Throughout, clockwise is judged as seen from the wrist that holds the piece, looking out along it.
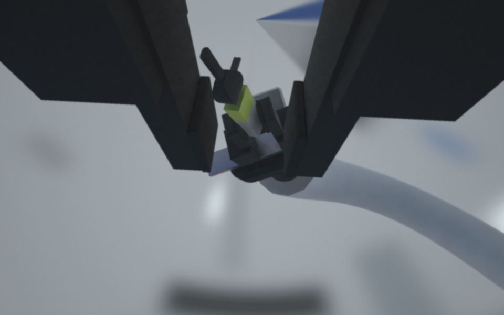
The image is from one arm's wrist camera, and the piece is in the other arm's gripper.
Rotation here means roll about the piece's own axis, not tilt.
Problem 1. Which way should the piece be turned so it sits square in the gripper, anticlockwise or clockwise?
clockwise
